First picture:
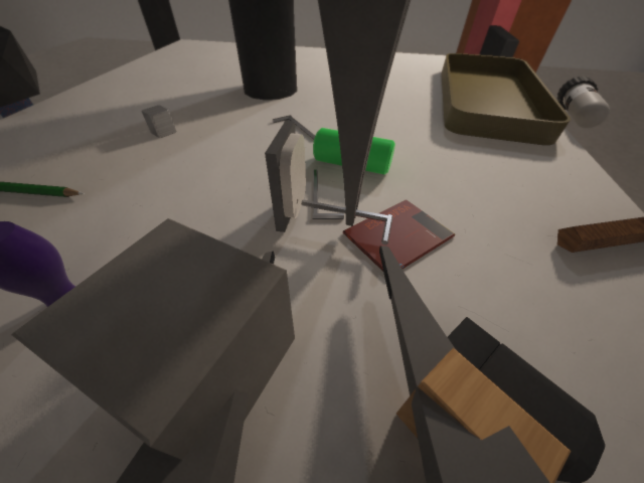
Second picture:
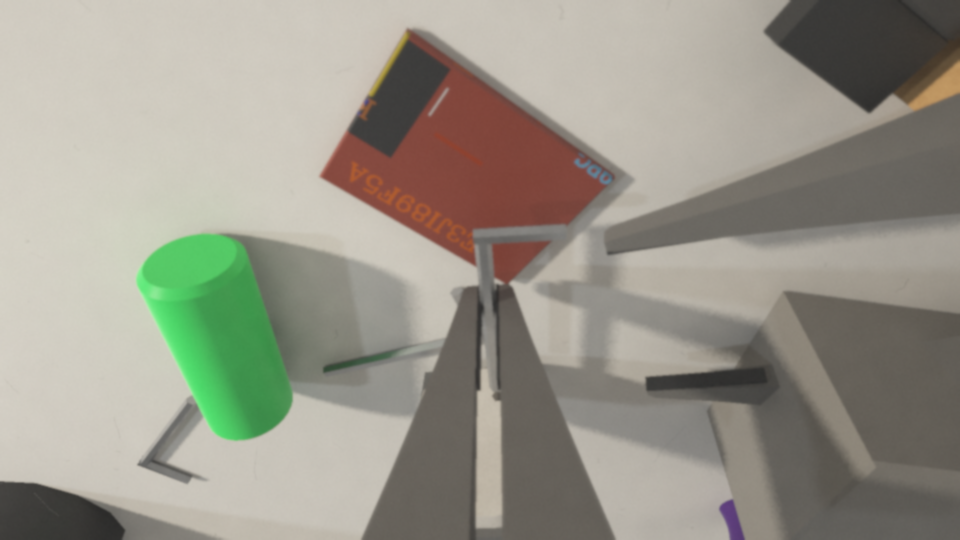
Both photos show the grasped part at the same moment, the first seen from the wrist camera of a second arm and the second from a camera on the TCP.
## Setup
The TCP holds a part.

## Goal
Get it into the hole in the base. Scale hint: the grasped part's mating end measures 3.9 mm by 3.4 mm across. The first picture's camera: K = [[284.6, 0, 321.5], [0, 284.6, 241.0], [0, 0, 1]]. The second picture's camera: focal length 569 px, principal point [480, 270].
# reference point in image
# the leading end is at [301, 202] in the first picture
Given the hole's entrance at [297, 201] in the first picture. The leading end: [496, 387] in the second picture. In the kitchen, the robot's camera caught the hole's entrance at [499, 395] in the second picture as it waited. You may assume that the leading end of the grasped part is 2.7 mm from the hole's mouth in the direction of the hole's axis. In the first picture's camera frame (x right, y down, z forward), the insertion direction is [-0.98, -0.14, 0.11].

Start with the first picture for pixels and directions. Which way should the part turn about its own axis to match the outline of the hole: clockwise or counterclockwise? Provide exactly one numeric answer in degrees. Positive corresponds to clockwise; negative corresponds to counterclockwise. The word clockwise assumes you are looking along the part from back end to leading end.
3
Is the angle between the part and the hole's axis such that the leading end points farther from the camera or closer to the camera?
Farther
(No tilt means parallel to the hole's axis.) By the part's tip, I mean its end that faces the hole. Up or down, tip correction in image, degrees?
Down 3°
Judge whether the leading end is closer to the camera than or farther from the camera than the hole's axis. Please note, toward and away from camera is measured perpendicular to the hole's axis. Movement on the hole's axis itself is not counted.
Farther
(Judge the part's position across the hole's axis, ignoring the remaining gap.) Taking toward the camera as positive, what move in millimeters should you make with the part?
0.9 mm
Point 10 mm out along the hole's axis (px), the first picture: [313, 203]
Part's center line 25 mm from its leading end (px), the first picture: [341, 210]
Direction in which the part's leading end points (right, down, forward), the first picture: [-0.96, -0.21, 0.18]
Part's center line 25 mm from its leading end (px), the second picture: [490, 325]
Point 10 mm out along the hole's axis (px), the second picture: [493, 372]
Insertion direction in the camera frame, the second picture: [0.17, 0.76, 0.62]
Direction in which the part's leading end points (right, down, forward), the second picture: [0.08, 0.77, 0.63]
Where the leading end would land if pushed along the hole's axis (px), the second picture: [497, 393]
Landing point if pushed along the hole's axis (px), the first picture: [297, 202]
